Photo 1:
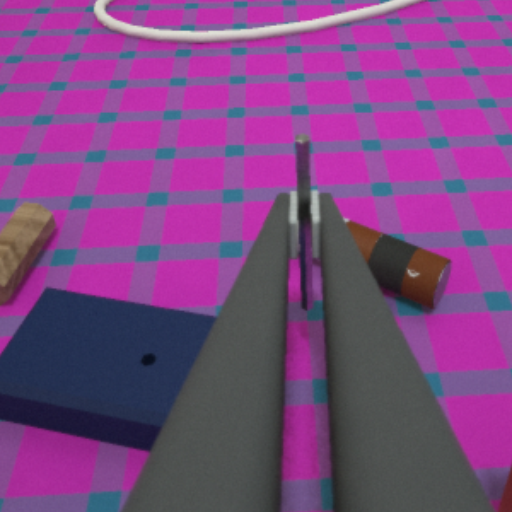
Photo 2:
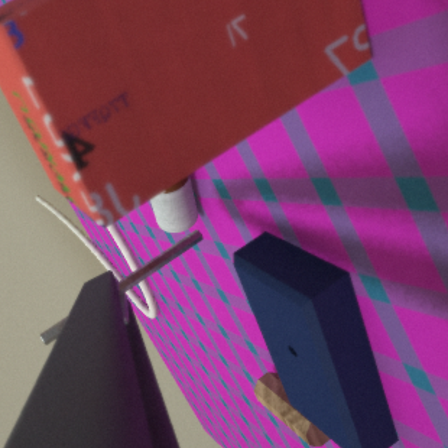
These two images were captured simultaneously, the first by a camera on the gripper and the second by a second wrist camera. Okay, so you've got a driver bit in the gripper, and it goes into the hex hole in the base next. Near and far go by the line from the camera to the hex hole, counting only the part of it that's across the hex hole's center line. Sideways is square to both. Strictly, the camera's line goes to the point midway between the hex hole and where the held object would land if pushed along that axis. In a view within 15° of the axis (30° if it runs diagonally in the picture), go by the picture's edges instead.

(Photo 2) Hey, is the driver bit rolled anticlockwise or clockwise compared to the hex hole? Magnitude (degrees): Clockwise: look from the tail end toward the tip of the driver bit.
Can't tell exactly from this view: probably between 4.0° clockwise and 31.0° anticlockwise. A closer look or another angle would help.
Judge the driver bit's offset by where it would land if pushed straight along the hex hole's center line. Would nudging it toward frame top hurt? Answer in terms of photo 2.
Yes
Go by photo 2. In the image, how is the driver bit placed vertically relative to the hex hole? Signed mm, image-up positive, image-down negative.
+38.9 mm
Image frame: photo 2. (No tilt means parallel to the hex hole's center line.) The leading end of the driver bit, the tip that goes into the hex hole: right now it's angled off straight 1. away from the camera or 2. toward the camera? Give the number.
2
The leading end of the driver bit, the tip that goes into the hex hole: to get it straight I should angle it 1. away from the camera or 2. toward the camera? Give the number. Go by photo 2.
1
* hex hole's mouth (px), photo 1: (148, 359)
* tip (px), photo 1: (307, 306)
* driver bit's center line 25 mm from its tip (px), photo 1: (305, 230)
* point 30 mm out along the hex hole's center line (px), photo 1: (129, 269)
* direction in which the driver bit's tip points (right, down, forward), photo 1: [0.02, 0.84, 0.55]
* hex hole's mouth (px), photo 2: (292, 351)
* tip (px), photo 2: (200, 234)
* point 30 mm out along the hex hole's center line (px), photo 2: (202, 417)
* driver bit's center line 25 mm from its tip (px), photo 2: (124, 285)
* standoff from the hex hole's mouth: 3.2 mm
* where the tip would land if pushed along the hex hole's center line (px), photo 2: (209, 227)
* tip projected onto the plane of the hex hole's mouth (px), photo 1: (307, 314)
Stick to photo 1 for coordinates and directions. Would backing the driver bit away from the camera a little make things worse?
Yes
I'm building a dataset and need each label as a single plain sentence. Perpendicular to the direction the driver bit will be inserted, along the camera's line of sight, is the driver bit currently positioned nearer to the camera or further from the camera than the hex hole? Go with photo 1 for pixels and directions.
It is positioned further from the camera.
